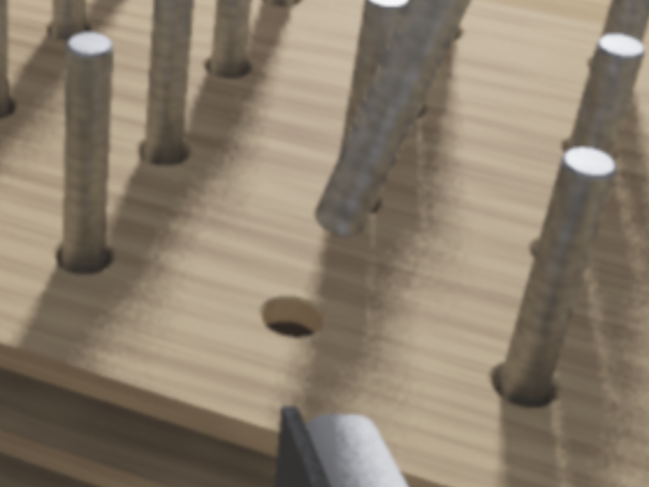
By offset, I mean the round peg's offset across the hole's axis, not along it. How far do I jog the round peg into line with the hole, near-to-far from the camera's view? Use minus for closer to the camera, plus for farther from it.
+9.2 mm
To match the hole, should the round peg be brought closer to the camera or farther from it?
Farther
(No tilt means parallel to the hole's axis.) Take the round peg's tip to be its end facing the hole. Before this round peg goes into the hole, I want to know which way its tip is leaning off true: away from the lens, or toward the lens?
Toward the lens
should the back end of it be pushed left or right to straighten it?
left
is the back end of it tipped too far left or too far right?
right
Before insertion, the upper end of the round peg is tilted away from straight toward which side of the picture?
Right
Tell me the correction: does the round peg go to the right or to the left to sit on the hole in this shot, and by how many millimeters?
To the left, 3.3 millimeters
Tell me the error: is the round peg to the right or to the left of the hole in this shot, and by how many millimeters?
To the right, 3.3 millimeters
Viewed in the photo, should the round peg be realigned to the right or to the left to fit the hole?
Left
